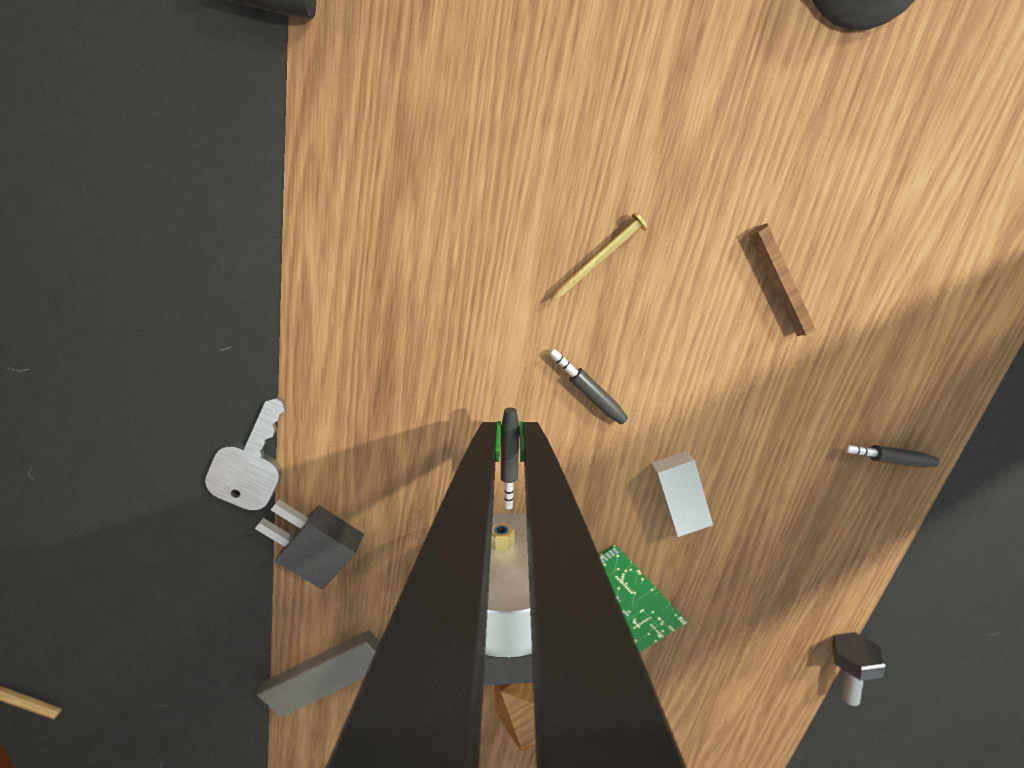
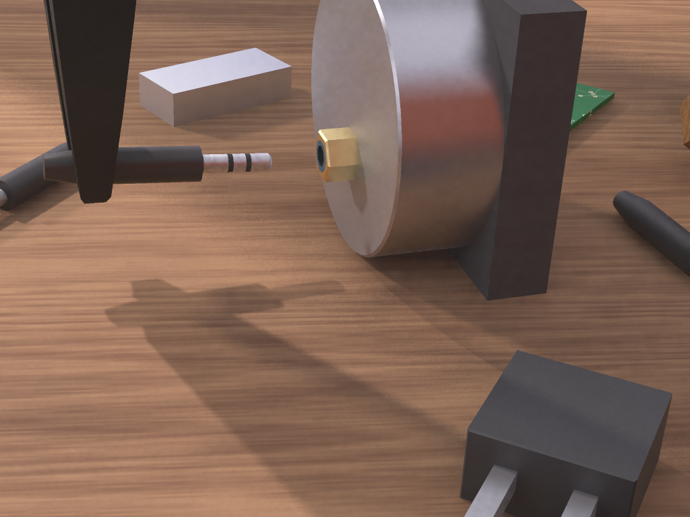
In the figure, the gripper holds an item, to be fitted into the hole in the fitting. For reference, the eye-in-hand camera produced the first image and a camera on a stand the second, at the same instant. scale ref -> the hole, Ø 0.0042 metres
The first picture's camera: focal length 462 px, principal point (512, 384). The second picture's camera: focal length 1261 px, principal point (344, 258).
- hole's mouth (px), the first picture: (501, 529)
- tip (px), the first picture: (508, 507)
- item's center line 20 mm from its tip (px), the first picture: (509, 464)
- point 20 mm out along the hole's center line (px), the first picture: (501, 486)
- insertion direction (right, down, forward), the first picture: [0.00, 0.94, 0.33]
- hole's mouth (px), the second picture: (320, 156)
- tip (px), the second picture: (270, 161)
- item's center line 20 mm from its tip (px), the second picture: (168, 164)
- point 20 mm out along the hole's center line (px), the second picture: (219, 165)
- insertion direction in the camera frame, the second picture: [0.95, -0.11, 0.28]
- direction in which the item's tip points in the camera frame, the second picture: [0.95, -0.05, 0.29]
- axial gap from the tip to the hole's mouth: 9.3 mm
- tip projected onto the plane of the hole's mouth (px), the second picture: (316, 157)
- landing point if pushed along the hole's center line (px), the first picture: (508, 527)
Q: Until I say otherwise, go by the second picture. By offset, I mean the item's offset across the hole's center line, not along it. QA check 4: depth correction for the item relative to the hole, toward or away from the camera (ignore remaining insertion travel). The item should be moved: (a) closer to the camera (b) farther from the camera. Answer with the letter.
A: a
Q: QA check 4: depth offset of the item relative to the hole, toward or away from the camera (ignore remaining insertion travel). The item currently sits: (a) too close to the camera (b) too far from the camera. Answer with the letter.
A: b
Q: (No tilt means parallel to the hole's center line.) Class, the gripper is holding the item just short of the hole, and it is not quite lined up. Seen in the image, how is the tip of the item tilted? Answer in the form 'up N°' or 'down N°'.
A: down 4°
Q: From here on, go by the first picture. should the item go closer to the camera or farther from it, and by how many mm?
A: closer to the camera, 1.8 mm
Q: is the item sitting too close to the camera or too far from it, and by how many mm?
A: too far from the camera, 1.8 mm
